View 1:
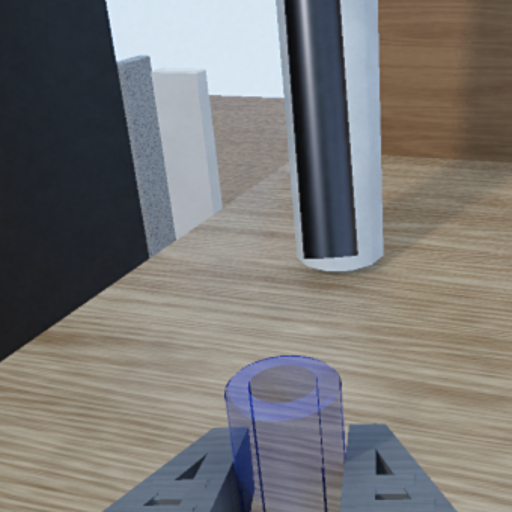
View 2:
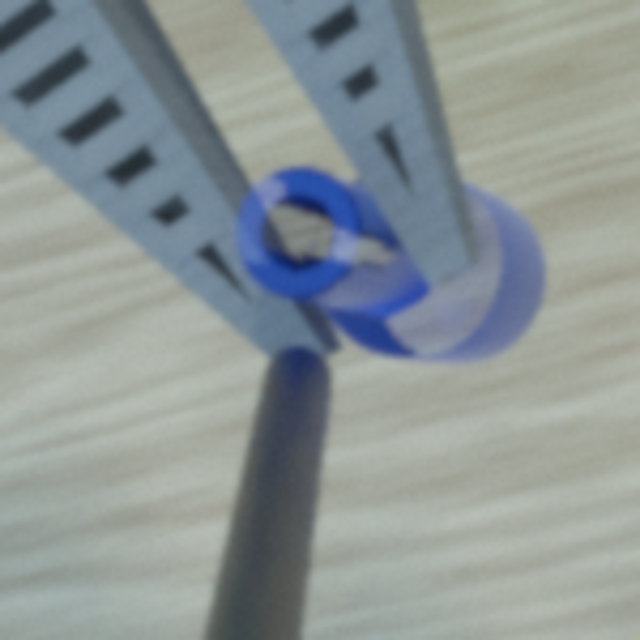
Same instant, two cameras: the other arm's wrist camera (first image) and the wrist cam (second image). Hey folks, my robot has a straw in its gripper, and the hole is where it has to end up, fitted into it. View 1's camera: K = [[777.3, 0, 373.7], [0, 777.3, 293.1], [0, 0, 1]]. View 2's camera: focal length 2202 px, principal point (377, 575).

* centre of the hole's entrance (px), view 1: (282, 383)
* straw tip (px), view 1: (331, 257)
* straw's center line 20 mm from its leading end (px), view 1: (317, 66)
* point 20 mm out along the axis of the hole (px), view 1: (263, 187)
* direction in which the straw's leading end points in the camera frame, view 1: [0.07, 0.99, 0.09]
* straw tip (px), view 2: (298, 379)
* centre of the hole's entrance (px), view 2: (297, 232)
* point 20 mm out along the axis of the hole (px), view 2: (223, 212)
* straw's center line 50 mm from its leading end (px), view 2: (258, 606)
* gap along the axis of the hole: 8.0 mm
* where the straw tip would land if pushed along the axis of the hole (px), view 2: (324, 380)
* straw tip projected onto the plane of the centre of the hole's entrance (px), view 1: (335, 322)
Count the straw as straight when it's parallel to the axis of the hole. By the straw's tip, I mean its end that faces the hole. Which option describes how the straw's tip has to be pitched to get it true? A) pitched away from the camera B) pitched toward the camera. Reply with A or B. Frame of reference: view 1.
A
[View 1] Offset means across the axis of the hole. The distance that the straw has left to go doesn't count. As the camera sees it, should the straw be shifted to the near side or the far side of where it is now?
the near side
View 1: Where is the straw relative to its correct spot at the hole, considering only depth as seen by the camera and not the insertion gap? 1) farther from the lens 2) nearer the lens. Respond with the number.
1
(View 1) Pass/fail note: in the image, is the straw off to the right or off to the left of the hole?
Off to the right
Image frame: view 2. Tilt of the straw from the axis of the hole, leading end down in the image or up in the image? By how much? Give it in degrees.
up, 15 degrees
